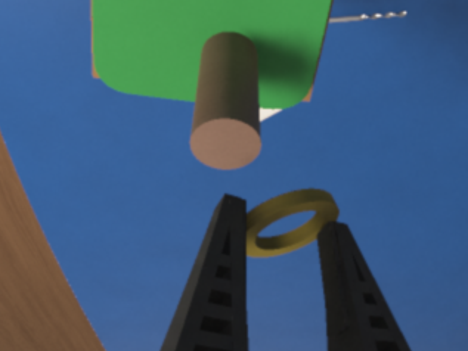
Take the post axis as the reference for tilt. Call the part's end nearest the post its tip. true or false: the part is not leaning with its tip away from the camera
true

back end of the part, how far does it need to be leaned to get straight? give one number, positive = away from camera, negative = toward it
-10°

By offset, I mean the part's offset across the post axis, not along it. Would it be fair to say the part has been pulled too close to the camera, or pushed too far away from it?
pushed

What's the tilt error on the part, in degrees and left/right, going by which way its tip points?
17° left

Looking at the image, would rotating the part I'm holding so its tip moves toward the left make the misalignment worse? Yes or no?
Yes

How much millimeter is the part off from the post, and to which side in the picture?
14.3 mm to the right
